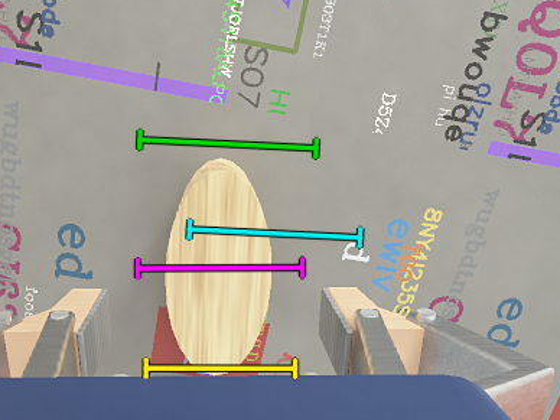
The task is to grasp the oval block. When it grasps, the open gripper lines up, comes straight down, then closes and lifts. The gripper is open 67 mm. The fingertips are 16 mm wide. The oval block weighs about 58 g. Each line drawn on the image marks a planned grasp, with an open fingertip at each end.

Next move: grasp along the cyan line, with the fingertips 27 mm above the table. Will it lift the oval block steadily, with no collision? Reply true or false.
false
